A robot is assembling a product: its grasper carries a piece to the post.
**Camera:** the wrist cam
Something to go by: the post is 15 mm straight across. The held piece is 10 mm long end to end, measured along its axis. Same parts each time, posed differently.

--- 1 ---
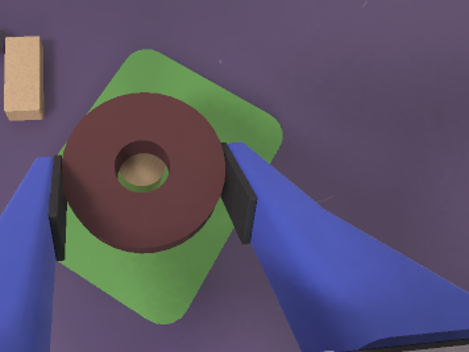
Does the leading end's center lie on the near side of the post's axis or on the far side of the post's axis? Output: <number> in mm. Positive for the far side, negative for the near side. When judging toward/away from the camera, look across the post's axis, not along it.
-5.3
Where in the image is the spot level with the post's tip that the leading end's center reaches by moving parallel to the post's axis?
[142, 179]

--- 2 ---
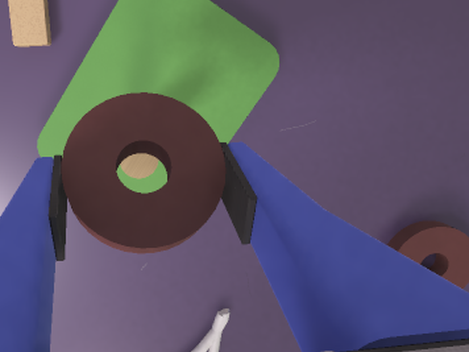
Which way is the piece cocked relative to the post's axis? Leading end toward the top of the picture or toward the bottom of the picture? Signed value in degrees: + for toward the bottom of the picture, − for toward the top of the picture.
32
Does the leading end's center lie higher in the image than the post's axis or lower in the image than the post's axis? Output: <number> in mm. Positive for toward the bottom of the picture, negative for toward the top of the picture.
-1.6
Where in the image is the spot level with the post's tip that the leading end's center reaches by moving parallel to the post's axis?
[138, 155]

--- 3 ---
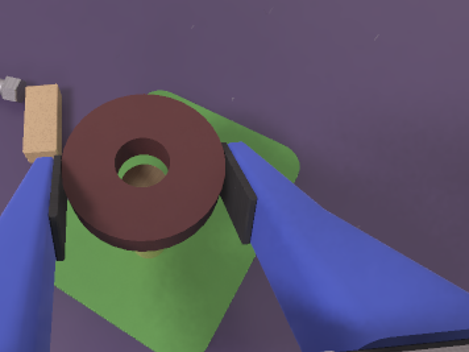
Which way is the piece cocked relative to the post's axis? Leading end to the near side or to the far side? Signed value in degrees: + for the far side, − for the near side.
0
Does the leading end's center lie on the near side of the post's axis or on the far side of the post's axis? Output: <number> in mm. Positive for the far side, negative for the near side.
0.0
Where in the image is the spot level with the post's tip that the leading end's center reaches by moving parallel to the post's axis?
[144, 185]

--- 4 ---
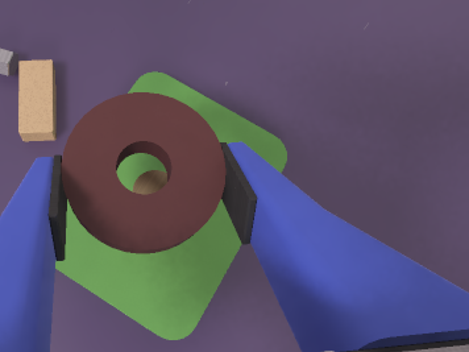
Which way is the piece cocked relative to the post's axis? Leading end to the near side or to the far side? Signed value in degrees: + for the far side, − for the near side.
1
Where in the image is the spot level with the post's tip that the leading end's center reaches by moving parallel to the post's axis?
[139, 188]

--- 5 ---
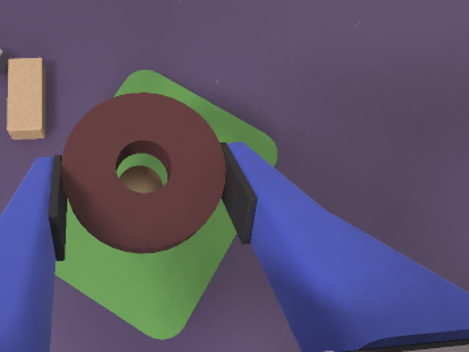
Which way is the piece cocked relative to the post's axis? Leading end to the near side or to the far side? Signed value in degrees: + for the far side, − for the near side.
0
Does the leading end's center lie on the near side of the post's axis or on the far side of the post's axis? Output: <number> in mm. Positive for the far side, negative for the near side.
0.0
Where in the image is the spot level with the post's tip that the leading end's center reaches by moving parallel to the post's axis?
[139, 187]

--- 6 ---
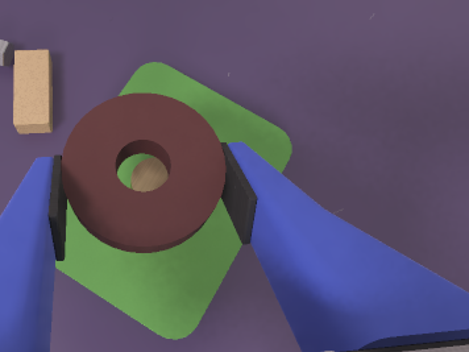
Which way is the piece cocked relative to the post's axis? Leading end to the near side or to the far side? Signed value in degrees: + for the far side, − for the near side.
-1
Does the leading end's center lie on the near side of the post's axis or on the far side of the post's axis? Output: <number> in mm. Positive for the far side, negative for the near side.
-1.3
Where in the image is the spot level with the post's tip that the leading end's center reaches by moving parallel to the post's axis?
[141, 181]

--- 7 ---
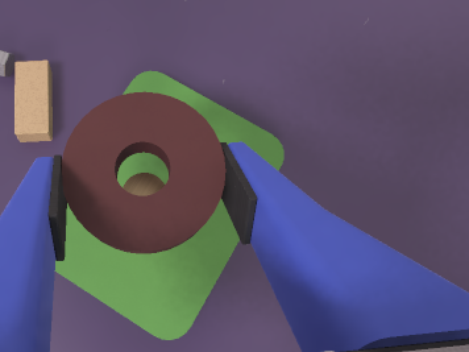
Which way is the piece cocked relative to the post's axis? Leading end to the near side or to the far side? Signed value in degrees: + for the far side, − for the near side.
3
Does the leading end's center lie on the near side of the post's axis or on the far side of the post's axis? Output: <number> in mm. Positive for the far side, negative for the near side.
2.0
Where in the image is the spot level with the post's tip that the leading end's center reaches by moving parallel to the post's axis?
[141, 187]
